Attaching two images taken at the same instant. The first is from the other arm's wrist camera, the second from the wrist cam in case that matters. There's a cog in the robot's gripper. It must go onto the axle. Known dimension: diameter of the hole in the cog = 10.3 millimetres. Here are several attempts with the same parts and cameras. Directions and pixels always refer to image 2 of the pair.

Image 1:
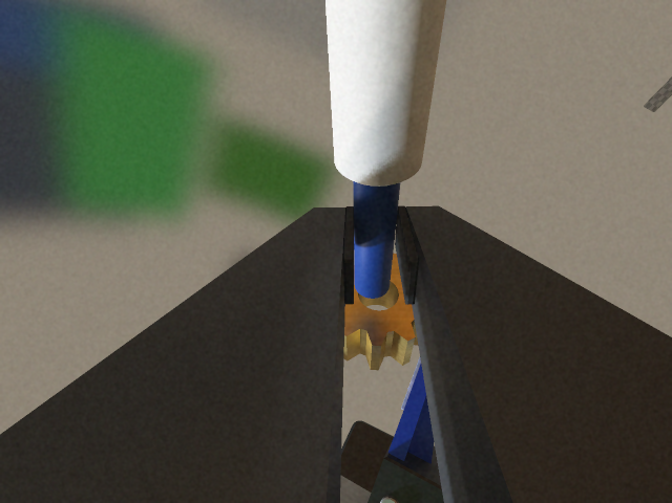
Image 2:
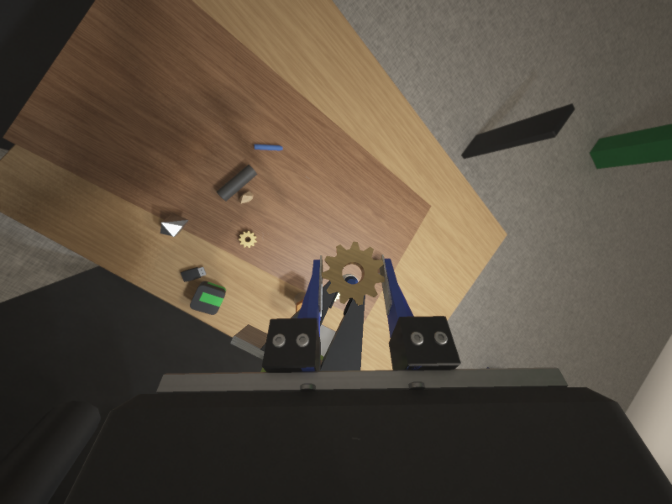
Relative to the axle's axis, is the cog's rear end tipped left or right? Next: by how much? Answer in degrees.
0 degrees

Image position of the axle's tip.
[351, 283]

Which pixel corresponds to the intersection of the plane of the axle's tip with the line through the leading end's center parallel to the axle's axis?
[350, 275]

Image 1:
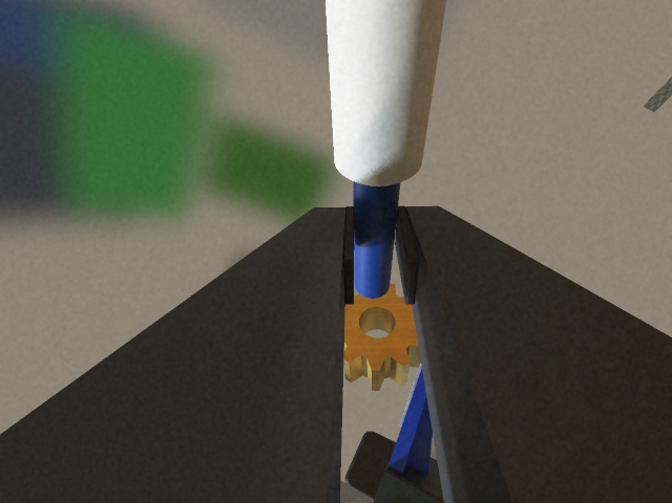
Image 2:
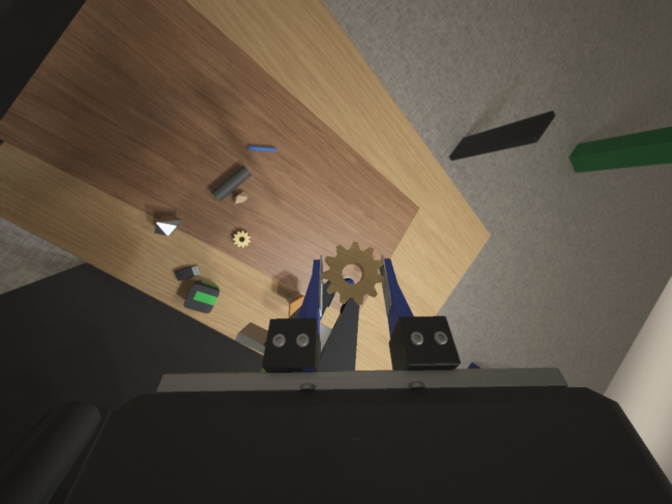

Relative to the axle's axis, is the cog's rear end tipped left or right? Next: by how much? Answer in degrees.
left, 2 degrees

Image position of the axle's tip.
[348, 284]

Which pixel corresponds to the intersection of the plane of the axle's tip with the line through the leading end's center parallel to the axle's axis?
[348, 275]

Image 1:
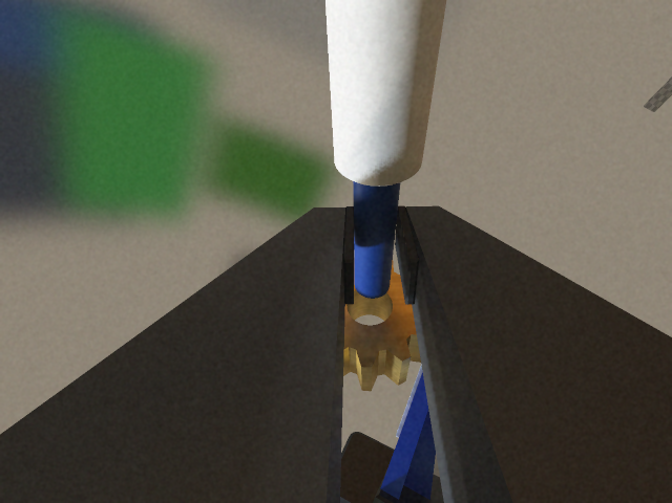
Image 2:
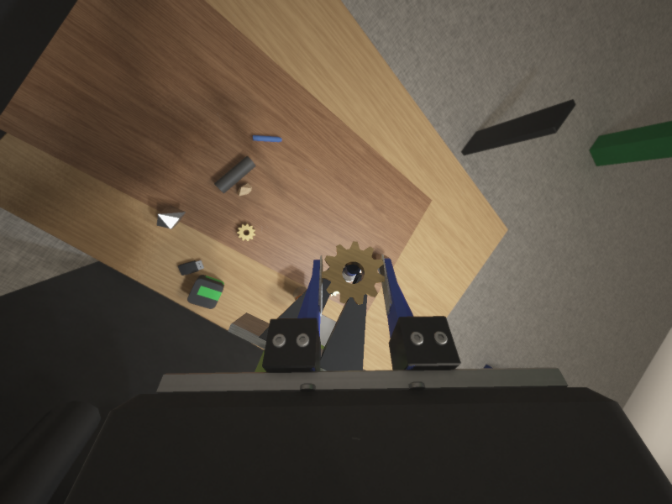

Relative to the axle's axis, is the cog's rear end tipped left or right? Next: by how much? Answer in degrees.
left, 1 degree

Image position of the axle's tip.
[354, 266]

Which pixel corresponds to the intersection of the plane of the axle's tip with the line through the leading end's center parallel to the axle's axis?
[351, 274]
